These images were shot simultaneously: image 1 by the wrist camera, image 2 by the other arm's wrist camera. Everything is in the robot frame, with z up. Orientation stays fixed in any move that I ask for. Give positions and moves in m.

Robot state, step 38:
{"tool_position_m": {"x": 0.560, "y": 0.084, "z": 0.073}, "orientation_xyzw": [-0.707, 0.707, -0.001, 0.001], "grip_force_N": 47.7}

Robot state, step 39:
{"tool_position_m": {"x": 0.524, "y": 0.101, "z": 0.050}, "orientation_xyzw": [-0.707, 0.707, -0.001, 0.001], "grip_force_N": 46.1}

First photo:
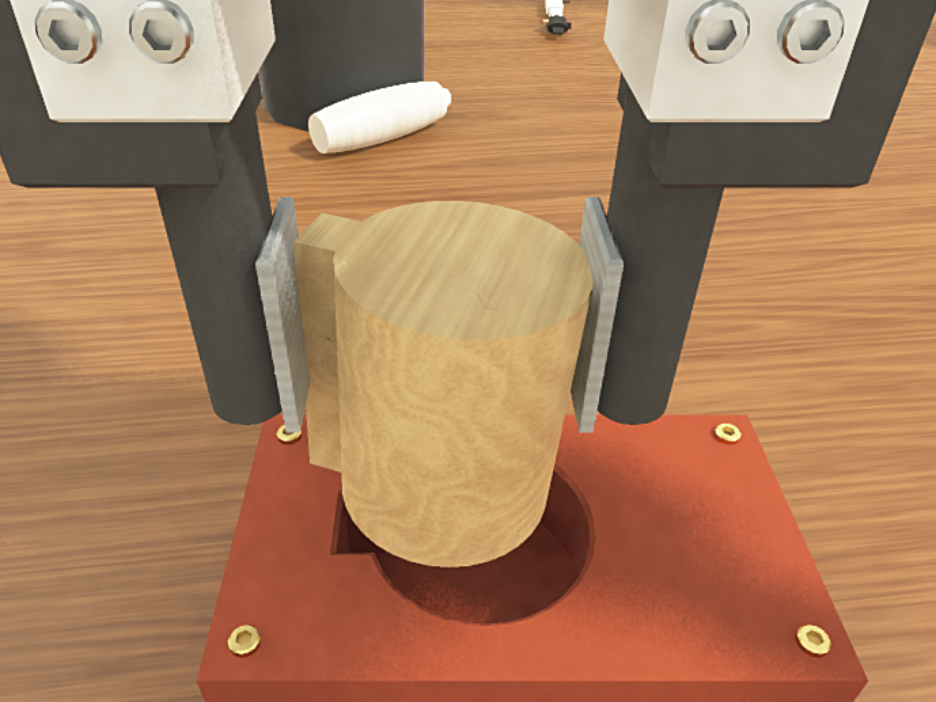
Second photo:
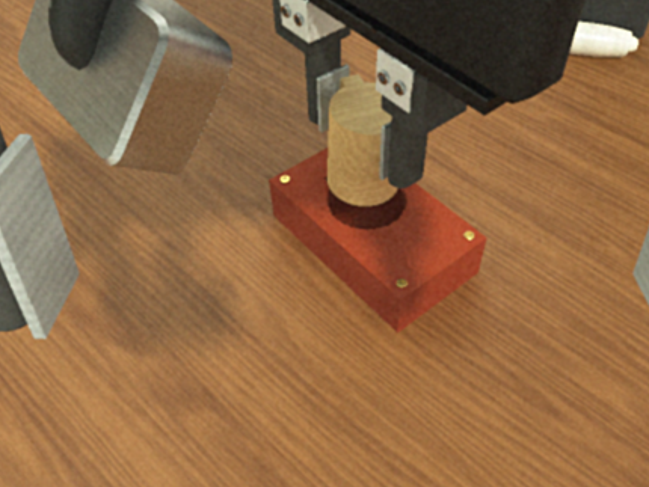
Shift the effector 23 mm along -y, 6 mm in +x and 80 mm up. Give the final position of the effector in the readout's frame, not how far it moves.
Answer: {"x": 0.530, "y": 0.078, "z": 0.130}
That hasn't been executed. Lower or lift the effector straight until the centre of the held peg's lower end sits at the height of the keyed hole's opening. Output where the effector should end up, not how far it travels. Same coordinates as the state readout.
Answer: {"x": 0.524, "y": 0.101, "z": 0.043}
